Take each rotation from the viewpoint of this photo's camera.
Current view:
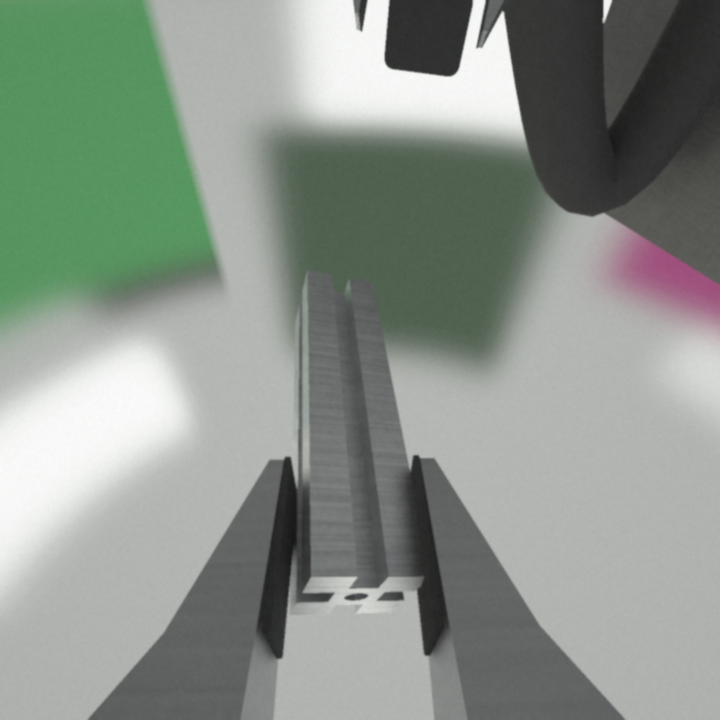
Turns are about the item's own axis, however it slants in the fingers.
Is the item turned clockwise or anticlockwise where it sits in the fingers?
clockwise
